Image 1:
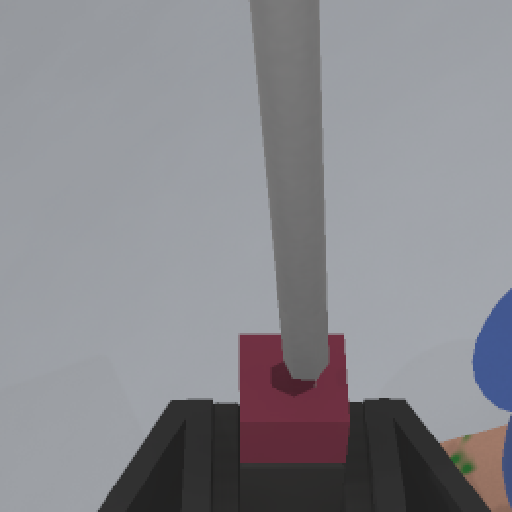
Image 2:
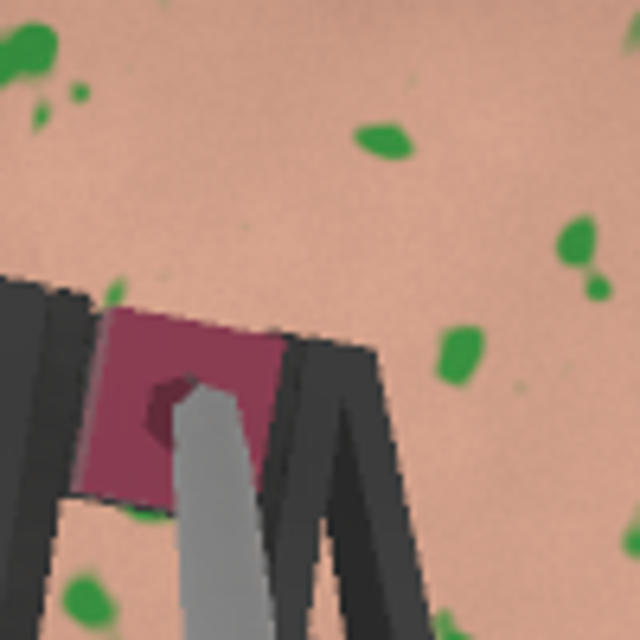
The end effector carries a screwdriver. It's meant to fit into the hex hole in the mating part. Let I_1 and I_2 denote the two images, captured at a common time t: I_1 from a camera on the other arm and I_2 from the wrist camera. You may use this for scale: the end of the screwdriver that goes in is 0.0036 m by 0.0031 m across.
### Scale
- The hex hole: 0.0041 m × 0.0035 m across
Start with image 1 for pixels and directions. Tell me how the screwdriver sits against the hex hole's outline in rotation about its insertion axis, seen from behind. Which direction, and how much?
Counterclockwise, 23 degrees

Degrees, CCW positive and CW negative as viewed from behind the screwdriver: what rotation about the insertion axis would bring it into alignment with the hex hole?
-23°

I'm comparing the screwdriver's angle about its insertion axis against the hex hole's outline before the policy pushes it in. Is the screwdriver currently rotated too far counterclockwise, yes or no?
Yes.

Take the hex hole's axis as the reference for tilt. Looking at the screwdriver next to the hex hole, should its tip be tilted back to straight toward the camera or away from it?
Its tip should be tilted back toward the camera.

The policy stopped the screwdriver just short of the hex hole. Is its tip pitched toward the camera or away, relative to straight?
Its tip is pitched away from the camera.

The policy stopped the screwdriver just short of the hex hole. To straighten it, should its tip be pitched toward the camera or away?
Its tip should be pitched toward the camera.

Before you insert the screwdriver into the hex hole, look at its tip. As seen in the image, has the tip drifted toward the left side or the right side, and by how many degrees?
The right side, 3 degrees

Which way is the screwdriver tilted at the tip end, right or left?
Right

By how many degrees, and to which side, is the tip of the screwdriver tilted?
3° to the right

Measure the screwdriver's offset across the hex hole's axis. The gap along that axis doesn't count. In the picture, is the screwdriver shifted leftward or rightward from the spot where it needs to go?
It's shifted rightward.

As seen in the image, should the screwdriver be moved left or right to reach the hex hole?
Left

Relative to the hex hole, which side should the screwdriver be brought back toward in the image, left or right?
Left
